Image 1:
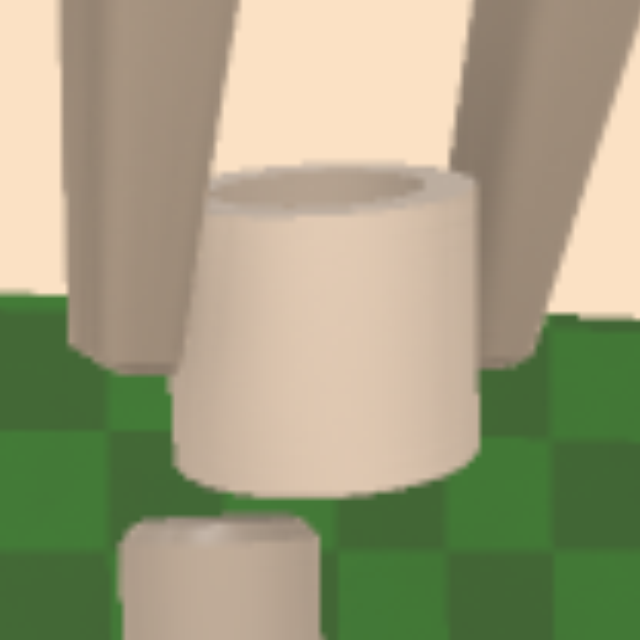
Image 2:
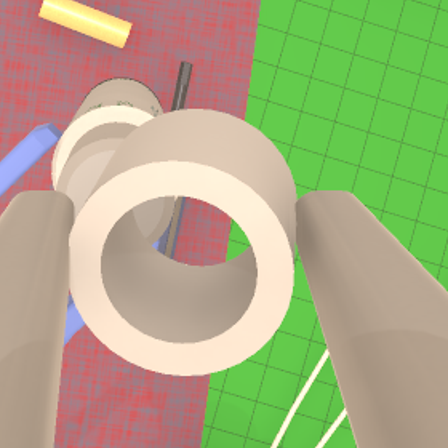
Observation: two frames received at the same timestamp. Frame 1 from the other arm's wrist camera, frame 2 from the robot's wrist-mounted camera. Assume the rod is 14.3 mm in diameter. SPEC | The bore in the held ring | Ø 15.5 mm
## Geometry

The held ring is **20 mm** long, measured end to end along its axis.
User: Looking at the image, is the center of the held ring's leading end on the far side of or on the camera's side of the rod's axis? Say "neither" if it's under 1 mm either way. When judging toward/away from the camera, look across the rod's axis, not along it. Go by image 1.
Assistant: far side

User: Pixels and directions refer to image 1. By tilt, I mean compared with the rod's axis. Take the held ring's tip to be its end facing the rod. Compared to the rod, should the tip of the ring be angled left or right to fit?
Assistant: Left.

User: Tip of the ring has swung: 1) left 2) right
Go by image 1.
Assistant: 2

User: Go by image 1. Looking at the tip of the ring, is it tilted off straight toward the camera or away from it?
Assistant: Away

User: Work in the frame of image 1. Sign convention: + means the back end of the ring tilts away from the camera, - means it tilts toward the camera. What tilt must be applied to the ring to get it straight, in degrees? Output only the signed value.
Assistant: +14
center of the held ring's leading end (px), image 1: [327, 454]
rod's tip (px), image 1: [218, 519]
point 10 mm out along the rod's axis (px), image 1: [216, 378]
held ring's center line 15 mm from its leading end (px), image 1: [319, 253]
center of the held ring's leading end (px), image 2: [198, 202]
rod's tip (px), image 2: [115, 199]
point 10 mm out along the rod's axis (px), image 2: [114, 213]
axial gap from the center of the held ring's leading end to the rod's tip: 4.2 mm
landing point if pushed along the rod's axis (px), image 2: [196, 197]
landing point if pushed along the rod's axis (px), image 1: [328, 512]

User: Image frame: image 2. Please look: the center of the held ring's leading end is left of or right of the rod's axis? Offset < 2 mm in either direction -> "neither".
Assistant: right
